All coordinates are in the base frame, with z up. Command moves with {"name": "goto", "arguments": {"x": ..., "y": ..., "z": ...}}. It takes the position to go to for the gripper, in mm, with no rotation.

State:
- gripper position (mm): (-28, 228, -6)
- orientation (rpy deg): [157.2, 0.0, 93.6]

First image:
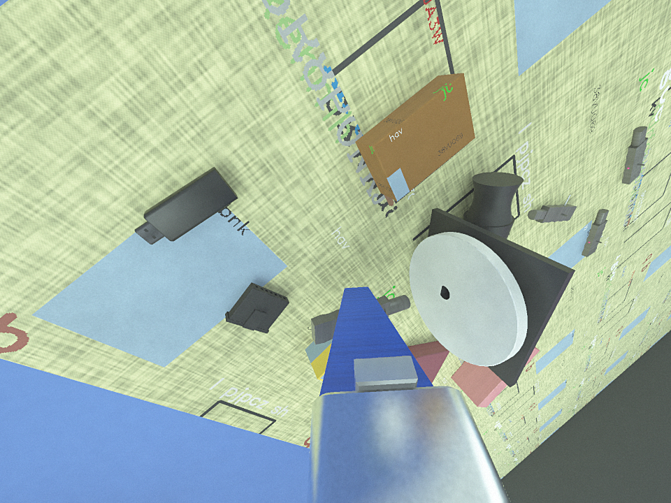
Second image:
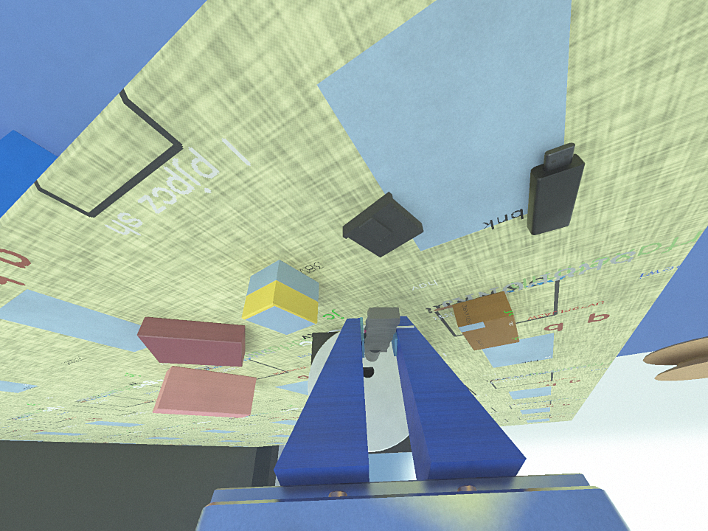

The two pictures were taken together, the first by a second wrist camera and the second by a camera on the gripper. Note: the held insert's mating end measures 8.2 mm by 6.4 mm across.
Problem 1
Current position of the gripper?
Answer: (-28, 228, -6)

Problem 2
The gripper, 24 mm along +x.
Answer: {"name": "goto", "arguments": {"x": -4, "y": 228, "z": -6}}
